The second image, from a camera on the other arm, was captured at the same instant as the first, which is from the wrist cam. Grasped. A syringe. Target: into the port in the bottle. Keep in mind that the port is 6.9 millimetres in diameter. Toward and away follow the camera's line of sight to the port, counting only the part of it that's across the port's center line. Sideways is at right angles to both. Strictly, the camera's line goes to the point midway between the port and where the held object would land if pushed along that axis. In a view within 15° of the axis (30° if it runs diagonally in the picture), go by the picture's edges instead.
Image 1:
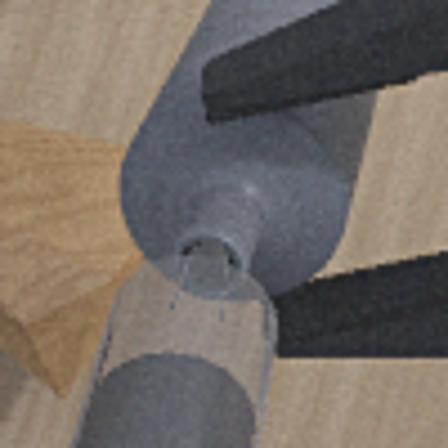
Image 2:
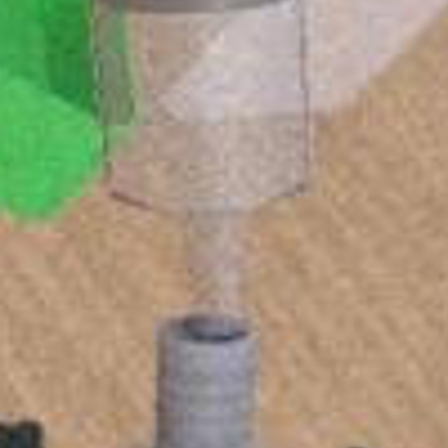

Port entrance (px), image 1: (206, 267)
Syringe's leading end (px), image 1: (208, 258)
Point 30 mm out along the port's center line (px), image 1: (156, 394)
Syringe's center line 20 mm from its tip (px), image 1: (187, 354)
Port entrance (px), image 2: (208, 329)
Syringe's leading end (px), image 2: (221, 327)
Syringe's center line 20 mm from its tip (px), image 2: (206, 123)
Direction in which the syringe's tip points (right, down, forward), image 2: [0.00, 0.95, 0.32]
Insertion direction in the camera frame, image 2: [-0.11, 0.95, 0.29]
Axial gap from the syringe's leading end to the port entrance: 0.6 mm
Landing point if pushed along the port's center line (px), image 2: (221, 333)
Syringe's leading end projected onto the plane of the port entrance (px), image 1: (209, 256)
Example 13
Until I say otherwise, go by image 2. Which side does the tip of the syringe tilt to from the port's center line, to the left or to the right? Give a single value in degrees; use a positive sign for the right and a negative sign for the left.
+6
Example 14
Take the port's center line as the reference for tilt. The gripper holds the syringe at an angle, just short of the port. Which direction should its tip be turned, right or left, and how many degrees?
Left, 6 degrees
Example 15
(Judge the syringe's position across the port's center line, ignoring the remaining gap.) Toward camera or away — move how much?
1.0 mm away from the camera.
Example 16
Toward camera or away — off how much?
1.0 mm toward the camera.
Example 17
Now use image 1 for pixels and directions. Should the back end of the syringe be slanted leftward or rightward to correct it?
It should be slanted leftward.
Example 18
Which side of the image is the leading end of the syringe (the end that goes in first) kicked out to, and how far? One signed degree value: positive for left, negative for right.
5°
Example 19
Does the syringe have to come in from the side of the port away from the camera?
No
